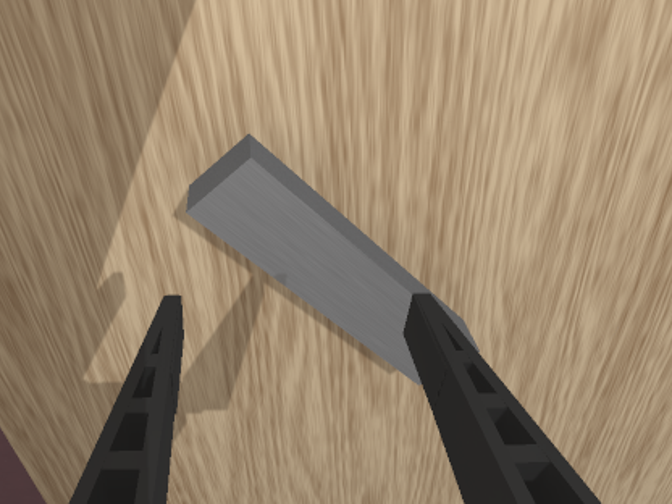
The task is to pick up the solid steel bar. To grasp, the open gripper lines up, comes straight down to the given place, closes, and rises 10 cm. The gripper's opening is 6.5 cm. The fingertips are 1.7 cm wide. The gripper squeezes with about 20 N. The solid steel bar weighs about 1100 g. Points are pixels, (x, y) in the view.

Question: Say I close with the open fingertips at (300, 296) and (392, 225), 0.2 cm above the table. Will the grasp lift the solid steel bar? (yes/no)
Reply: yes
